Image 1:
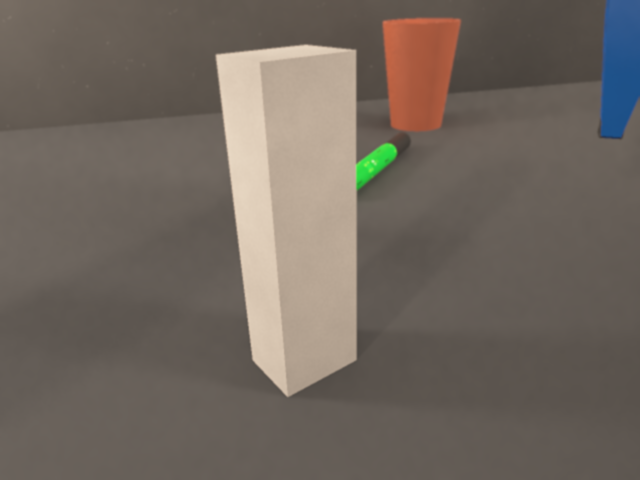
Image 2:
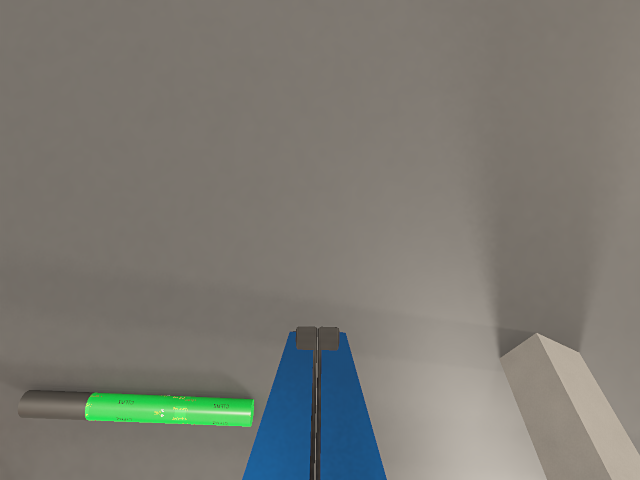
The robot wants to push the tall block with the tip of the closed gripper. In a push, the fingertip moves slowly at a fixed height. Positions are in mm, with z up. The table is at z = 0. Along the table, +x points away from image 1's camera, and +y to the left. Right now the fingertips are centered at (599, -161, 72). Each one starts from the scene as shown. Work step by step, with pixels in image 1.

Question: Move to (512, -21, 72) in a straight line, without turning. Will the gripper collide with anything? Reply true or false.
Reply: Path of the gripper's tip: (609, 135) to (312, 220)
Height above the table: 72 mm to 72 mm
After 133 mm, a finger hits the tall block at (355, 50).
Answer: true

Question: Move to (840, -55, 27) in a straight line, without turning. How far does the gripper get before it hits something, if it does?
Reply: Path of the gripper's tip: (609, 135) to (355, 118)
Height above the table: 72 mm to 27 mm
Nothing is in the way.
Answer: All the way

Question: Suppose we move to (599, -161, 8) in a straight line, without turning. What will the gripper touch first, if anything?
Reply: Path of the gripper's tip: (609, 135) to (582, 253)
Height above the table: 72 mm to 8 mm
Nothing is in the way.
Answer: Nothing
